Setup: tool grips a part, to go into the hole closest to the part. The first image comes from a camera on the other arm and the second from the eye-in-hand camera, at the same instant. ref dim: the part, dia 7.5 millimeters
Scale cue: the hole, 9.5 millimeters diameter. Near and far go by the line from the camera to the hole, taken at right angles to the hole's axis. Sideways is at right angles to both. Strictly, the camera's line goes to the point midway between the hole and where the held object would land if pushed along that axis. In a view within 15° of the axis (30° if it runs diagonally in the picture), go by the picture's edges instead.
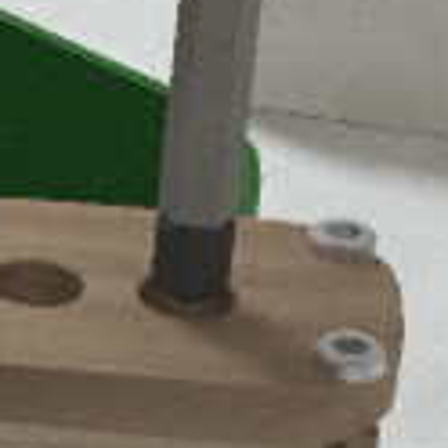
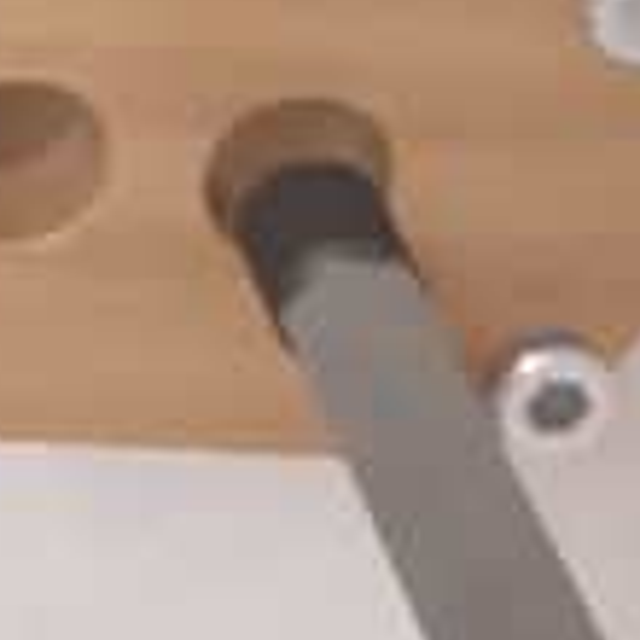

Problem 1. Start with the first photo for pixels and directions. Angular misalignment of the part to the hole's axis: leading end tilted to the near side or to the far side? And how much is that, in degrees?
0°
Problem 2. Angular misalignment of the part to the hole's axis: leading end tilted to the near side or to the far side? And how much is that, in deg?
0°
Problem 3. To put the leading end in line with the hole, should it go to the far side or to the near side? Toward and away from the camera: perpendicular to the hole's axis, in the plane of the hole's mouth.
far side
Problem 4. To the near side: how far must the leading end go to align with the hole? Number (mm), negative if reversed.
-0.9
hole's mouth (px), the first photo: (187, 294)
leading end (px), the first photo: (188, 289)
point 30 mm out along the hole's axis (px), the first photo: (218, 10)
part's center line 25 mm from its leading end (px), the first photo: (214, 53)
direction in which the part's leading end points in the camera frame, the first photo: [0.00, 0.87, 0.50]
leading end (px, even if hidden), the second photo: (303, 210)
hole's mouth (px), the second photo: (300, 183)
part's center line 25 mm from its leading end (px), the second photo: (478, 570)
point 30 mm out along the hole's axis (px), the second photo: (516, 624)
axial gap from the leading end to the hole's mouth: 1.0 mm
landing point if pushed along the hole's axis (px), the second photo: (297, 198)
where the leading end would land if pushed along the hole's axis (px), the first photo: (187, 298)
